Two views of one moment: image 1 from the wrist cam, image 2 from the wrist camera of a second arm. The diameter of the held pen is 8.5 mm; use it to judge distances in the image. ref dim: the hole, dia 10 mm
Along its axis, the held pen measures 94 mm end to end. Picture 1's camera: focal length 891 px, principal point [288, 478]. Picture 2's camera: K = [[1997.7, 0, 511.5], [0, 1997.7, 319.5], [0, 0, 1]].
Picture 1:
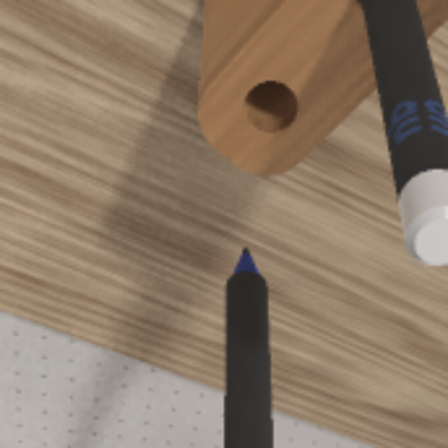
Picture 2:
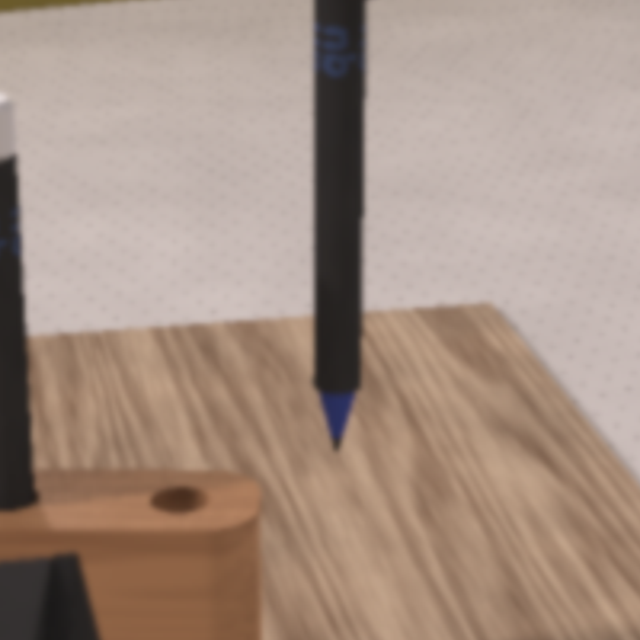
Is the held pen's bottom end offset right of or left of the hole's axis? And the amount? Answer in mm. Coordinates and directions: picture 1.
5.3 mm left
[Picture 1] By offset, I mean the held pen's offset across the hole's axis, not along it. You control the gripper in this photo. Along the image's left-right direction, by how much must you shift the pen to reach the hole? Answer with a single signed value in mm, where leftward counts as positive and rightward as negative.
-5.3 mm
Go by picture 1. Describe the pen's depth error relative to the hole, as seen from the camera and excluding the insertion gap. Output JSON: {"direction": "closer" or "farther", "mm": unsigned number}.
{"direction": "farther", "mm": 30.1}
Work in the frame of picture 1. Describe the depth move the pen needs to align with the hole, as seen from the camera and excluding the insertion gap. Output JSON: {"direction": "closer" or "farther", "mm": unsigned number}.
{"direction": "closer", "mm": 30.1}
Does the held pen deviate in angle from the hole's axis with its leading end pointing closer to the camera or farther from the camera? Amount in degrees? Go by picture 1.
1° closer
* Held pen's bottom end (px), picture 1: [245, 248]
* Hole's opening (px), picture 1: [270, 107]
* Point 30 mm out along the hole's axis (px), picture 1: [274, 203]
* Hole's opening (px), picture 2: [180, 500]
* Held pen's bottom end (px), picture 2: [336, 451]
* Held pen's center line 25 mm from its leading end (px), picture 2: [337, 317]
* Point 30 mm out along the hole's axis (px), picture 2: [175, 333]
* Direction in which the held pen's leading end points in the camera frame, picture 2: [-0.04, 0.94, 0.35]
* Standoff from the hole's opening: 1.7 mm
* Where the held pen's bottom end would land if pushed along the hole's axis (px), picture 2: [336, 459]
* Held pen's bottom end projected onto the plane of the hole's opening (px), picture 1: [245, 243]
